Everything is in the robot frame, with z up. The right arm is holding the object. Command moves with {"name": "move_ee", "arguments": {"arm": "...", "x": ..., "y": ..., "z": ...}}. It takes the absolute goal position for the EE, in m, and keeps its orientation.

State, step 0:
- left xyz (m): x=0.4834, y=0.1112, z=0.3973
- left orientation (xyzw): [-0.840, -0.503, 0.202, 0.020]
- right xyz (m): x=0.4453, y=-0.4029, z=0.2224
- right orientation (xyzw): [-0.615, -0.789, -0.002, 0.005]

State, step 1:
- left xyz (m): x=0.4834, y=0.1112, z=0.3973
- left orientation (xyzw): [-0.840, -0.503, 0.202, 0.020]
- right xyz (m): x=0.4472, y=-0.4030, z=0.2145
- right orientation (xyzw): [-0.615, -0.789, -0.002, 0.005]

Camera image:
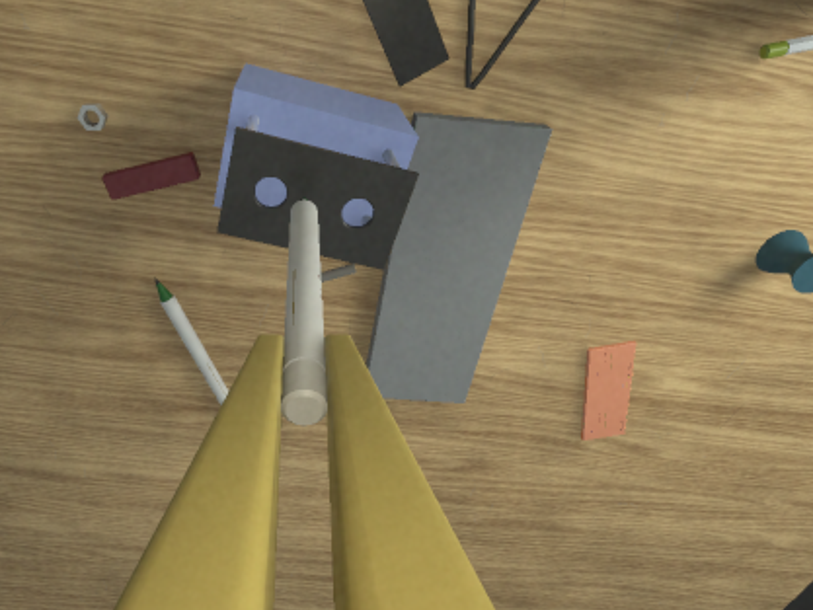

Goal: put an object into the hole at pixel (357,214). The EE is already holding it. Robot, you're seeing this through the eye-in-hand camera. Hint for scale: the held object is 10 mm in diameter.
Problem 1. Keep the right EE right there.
{"name": "move_ee", "arguments": {"arm": "right", "x": 0.4472, "y": -0.4030, "z": 0.2145}}
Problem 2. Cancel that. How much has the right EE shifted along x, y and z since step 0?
x=0.0019, y=-0.0001, z=-0.0079
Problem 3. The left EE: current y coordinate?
0.1112
